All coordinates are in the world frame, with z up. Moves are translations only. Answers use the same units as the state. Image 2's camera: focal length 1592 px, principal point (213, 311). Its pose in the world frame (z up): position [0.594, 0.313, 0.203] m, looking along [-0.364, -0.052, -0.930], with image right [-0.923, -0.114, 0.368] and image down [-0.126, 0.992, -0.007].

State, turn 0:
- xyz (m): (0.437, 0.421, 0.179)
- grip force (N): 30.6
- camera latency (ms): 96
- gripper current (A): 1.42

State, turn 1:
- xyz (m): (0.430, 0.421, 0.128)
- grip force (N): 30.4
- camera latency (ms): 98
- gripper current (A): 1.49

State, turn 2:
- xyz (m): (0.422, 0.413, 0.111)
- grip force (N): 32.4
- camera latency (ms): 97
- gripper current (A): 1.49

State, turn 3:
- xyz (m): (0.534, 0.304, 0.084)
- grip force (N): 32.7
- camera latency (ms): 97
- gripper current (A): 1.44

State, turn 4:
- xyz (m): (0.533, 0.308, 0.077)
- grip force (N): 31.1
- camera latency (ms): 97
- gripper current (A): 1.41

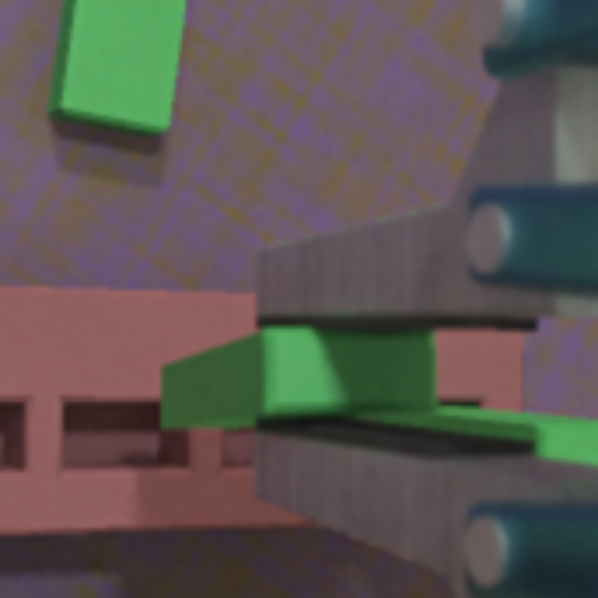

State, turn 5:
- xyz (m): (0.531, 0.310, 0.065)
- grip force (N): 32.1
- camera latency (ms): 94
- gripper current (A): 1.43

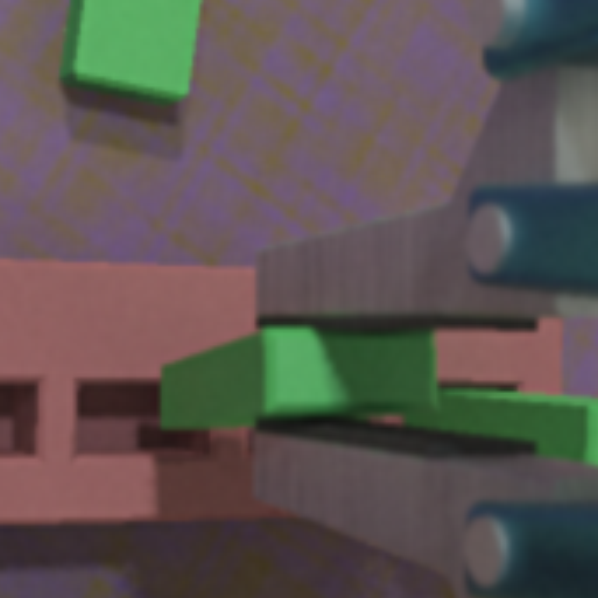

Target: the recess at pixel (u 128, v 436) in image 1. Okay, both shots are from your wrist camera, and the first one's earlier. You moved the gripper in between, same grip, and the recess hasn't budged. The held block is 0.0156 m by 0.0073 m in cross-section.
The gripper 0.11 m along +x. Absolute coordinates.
(0.641, 0.310, 0.065)
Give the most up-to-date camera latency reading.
94 ms
